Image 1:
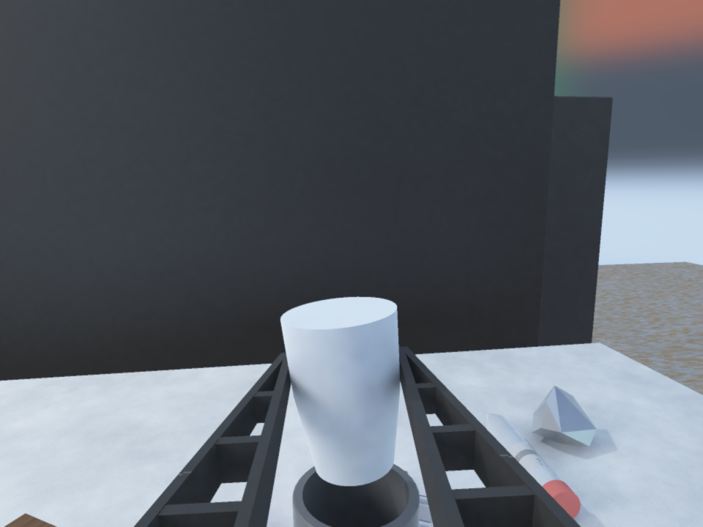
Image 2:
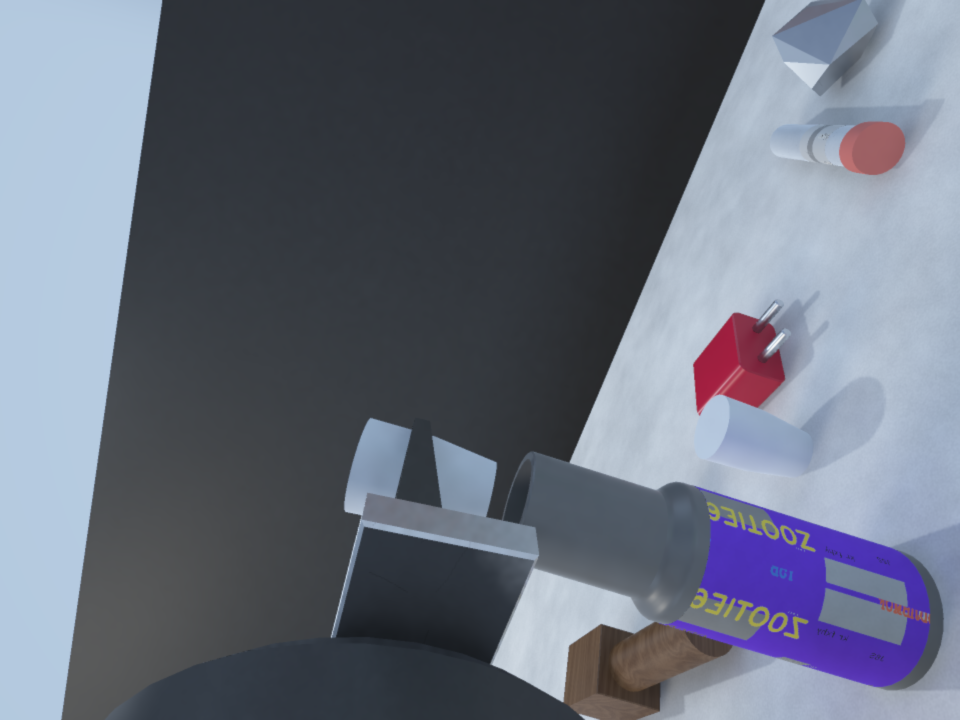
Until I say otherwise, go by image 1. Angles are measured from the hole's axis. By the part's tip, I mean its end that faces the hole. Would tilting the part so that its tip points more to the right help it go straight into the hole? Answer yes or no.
no
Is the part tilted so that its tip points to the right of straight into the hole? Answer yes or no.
yes
